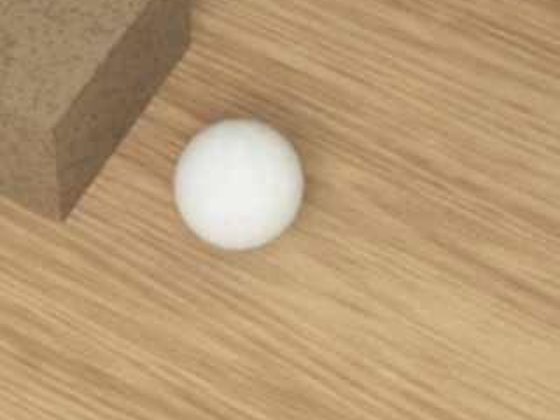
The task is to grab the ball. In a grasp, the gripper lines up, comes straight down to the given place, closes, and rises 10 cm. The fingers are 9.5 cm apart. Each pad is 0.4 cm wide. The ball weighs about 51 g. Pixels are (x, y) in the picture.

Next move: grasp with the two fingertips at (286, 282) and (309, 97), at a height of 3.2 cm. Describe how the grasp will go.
A finger catches its edge, and pushes it aside.
